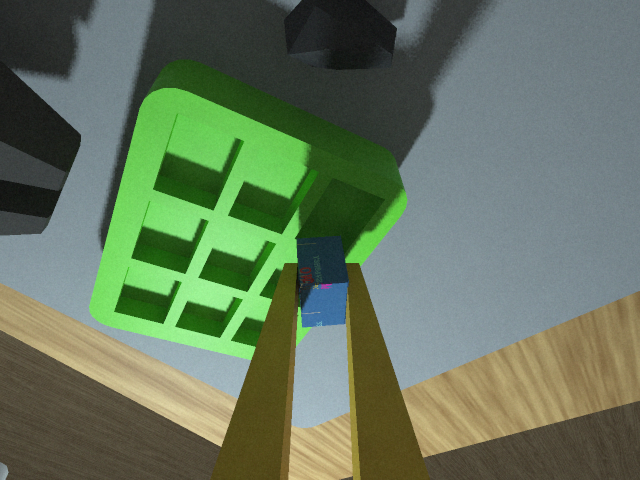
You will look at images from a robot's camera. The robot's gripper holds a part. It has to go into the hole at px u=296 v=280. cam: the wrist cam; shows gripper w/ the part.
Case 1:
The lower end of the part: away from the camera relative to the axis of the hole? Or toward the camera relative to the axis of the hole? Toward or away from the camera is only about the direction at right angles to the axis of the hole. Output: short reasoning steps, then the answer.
Leading end at x=318, y=259, hole at x=296, y=280
Gap along the axis ≈ 5.5 mm
Pushed straight in, it lands at x=317, y=249
Its miss has a component of 30.3 px toward the camera
Scale that way ≈ 1.81 px/mm
Offset = 30.3 / 1.81 = 16.7 mm
Final answer: toward
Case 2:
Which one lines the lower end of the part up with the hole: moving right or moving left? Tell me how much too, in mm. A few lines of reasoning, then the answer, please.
Leading end at x=318, y=259, hole at x=296, y=280
Gap along the axis ≈ 5.5 mm
Pushed straight in, it lands at x=317, y=249
Its miss has a component of 21.9 px right
Scale that way ≈ 2.58 px/mm
Offset = 21.9 / 2.58 = 8.5 mm
Final answer: 8.5 mm left
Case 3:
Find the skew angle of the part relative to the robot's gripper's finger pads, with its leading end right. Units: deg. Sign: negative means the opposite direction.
-6
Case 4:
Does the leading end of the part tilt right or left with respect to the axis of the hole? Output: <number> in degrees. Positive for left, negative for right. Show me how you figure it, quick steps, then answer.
Leading end at x=318, y=259
20 mm back along its center line: x=324, y=304
If it were straight, that would be at x=320, y=301
The difference has a component of 3.4 px right
At about 2.99 px/mm, that's 3.4 / 2.99 = 1.1 mm
Its back end leans asin(1.1 / 20) = 3° that way, so its leading end points left
Final answer: 3
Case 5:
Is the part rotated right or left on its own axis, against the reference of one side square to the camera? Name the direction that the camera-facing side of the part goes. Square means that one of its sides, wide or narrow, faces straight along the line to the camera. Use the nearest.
right
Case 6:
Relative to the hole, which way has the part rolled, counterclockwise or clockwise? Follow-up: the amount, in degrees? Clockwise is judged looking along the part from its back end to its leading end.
27° counterclockwise
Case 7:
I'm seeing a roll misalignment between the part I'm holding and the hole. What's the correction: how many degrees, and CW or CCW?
27° CW
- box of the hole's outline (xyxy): [258, 247, 336, 308]
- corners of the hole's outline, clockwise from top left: x=288, y=247, x=336, y=264, x=303, y=308, x=258, y=295
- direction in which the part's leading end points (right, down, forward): [-0.10, -0.72, 0.69]
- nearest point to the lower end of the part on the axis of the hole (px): x=296, y=290
